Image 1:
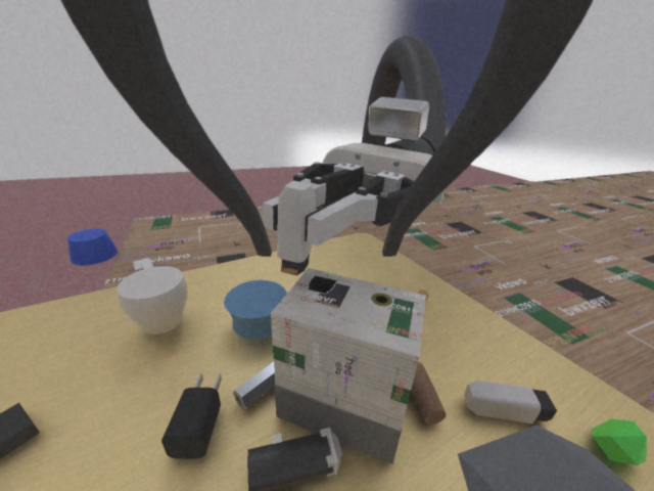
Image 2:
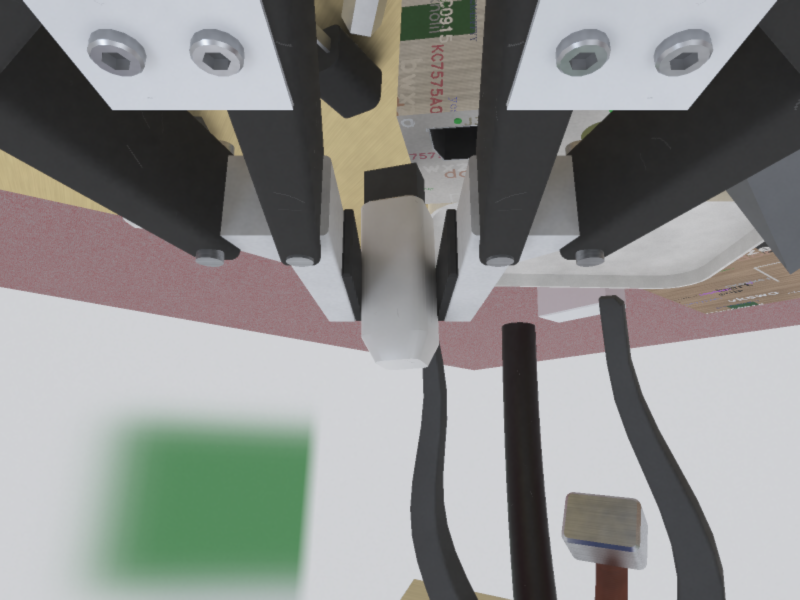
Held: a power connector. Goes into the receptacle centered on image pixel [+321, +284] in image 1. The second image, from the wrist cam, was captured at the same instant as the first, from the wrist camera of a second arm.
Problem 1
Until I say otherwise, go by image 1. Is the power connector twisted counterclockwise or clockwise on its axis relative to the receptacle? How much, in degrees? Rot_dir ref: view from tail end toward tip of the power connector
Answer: Counterclockwise, 5°
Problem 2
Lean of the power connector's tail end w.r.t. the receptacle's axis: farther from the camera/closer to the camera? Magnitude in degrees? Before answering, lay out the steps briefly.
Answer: If it were straight, the power connector would be seen about 58° from end-on
It's seen about 57° from end-on
Its tail end leans 58 - 57 = 1° closer to the camera, so its tip points farther from the camera
Answer: Closer, 1°
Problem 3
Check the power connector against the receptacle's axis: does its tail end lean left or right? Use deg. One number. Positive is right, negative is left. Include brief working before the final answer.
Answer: Tip at [293, 267]
50 mm back along its center line: [298, 187]
If it were straight, that would be at [292, 186]
The difference has a component of 6.3 px right
At about 1.92 px/mm, that's 6.3 / 1.92 = 3.3 mm
Its tail end leans asin(3.3 / 50) = 4° that way, so its tip points left
Answer: 4
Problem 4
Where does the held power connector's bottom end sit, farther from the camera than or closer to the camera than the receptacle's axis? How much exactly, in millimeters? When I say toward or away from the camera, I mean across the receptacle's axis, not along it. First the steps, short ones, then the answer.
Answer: Image 1: tip at [293, 267], receptacle at [321, 284]
Image 2: tip at [397, 180], receptacle at [461, 143]
Let g be the gap along the axis, d the offset away from image 1's camera, and s the offset to the right in image 1
s ≈ -16.8 mm
In image 1 it looks 9.5 mm out along the axis: 0.82 g + 0.57 d + 0.03 s = 9.5
In image 2 it looks 9.2 mm out along the axis: 0.85 g - 0.47 d - 0.25 s = 9.2
Solving: g = 8.7 mm, d = 5.1 mm
Answer: Farther, 5.1 mm
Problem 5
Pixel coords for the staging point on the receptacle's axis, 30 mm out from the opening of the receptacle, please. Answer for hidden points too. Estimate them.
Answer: [322, 240]
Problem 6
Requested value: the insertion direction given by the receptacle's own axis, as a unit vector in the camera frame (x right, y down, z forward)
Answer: [-0.04, 0.89, 0.46]
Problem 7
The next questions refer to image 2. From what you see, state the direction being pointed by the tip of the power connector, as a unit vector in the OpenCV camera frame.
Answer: [-0.02, -0.95, 0.30]
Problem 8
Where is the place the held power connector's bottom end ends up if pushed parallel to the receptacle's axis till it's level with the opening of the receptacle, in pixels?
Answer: [398, 151]
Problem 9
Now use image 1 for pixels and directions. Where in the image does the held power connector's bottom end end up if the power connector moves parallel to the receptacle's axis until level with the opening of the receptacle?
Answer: [293, 279]
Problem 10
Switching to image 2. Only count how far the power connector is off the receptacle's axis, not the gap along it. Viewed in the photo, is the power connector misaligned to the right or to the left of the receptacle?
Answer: Left
